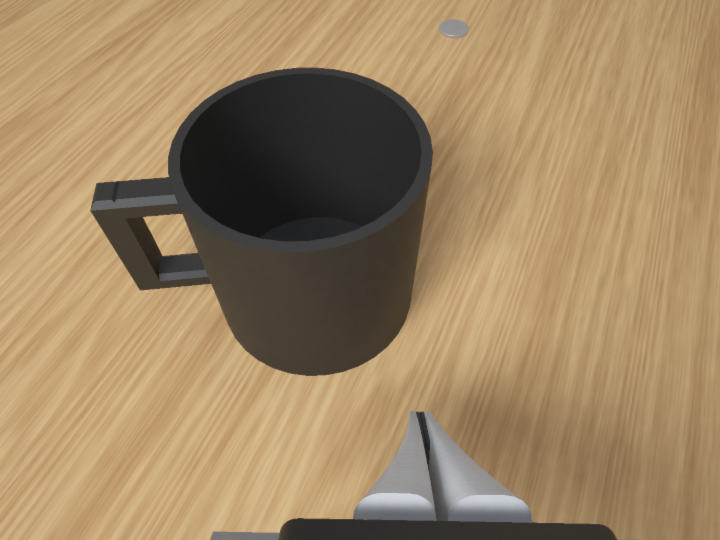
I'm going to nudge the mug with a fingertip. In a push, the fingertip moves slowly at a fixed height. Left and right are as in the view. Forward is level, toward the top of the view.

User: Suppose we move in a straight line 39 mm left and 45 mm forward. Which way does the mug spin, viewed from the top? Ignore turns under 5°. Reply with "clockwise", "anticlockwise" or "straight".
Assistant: clockwise

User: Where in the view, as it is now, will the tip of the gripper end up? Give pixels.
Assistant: (298, 303)

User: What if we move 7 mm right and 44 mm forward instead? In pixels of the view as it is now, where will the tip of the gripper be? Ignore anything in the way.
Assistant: (430, 306)

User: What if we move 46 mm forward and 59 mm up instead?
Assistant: (428, 184)
